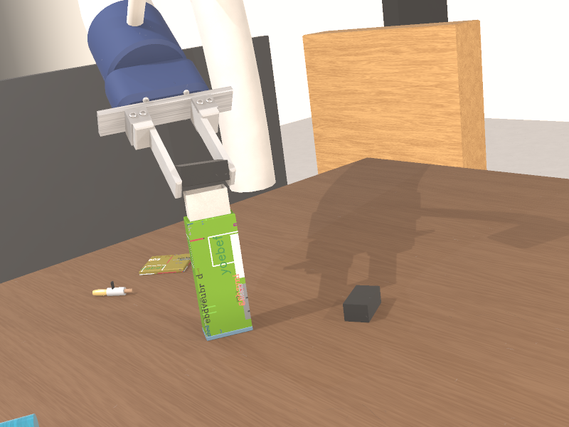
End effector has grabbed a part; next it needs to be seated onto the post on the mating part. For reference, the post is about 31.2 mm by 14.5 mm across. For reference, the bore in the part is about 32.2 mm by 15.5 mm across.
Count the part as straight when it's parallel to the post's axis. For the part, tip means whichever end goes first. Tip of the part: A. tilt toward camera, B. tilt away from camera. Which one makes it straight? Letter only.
B
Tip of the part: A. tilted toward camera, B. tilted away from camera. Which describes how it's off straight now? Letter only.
A
